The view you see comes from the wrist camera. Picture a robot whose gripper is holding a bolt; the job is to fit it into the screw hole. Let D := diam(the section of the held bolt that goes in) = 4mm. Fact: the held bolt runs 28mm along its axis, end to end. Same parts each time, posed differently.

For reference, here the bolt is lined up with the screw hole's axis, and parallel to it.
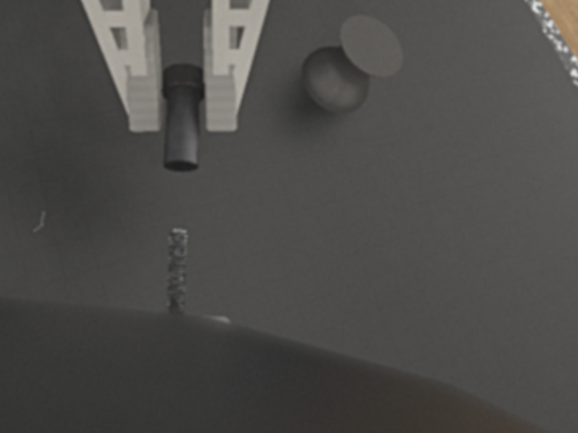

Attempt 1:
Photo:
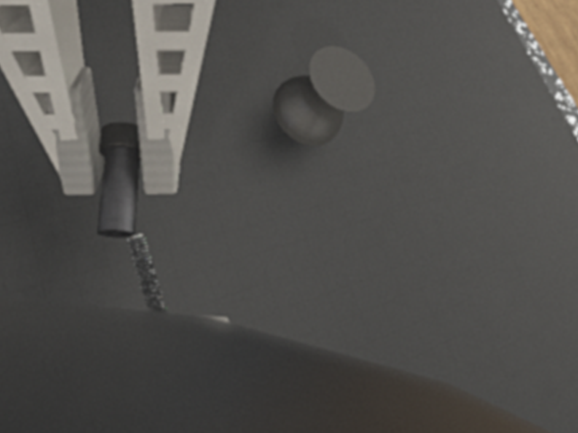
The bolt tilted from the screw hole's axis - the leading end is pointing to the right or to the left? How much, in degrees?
Left, 20 degrees
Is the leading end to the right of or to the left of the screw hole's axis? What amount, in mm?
Right, 4.1 mm
